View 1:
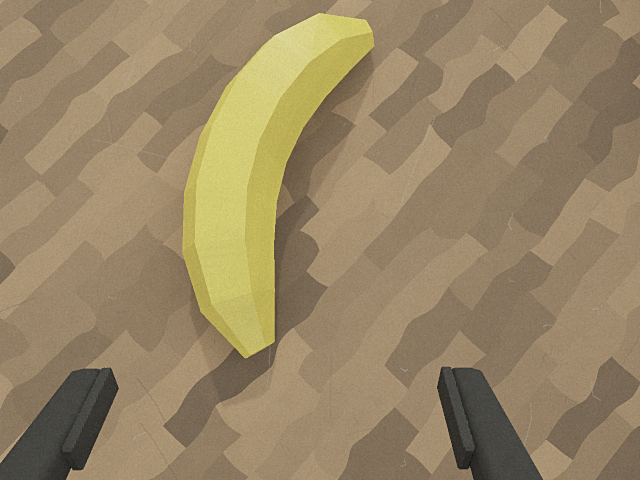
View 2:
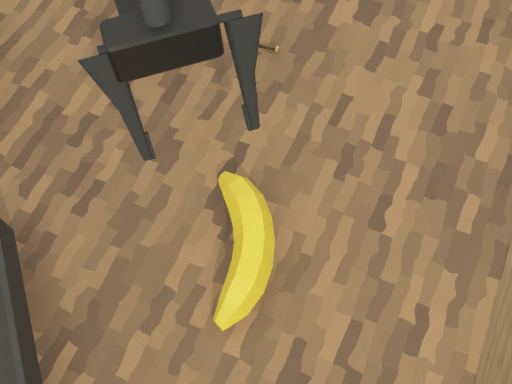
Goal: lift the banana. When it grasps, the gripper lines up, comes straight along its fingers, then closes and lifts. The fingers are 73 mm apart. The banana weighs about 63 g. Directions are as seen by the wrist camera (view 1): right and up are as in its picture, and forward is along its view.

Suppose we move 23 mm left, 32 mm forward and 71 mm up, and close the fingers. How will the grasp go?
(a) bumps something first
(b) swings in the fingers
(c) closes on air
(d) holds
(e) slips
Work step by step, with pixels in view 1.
Open fingertips: [86, 106] and [333, 105]
Their height above the table: 38 mm
Way in: clear.
Between the pads: nothing. They close 12 mm to the side of it.
Answer: c

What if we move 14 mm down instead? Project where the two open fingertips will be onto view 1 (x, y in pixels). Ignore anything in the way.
[116, 440] and [438, 439]

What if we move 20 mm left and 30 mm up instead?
[28, 242] and [350, 241]

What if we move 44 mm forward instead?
[176, 336] and [403, 336]

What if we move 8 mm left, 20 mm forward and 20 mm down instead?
[120, 430] and [390, 429]

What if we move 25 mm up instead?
[116, 265] and [438, 264]
